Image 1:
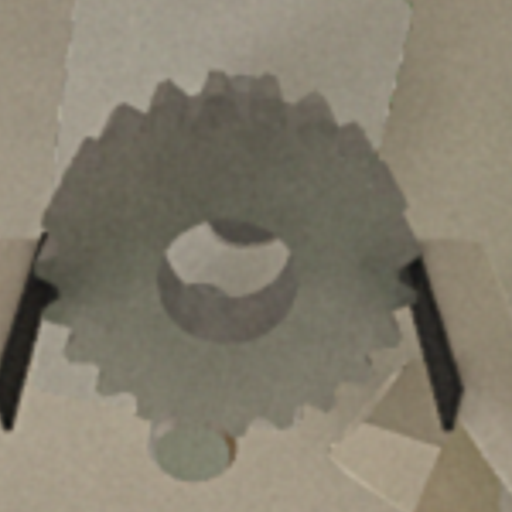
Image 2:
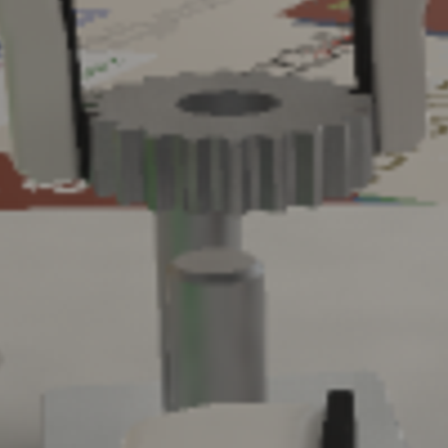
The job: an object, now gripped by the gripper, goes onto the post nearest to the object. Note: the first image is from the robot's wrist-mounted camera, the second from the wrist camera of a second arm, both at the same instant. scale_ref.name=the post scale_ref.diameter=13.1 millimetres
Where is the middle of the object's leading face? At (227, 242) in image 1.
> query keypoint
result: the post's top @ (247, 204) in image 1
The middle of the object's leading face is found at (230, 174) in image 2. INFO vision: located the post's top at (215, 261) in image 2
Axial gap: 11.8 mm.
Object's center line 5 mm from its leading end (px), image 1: (227, 263)
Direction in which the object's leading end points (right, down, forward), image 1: [0.00, -0.42, 0.91]
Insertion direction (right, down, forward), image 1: [0.00, -0.42, 0.91]
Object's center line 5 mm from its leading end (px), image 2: (229, 137)
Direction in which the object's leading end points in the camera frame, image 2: [-0.02, 0.93, 0.37]
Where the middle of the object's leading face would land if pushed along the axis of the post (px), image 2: (233, 260)
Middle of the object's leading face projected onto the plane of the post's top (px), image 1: (227, 201)

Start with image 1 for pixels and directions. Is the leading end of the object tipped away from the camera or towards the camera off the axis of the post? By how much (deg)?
0 degrees

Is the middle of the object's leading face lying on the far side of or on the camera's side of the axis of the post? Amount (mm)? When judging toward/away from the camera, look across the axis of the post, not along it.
1 mm to the camera's side

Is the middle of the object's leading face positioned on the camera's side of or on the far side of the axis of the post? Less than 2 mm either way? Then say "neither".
neither

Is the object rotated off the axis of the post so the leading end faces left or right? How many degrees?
0 degrees
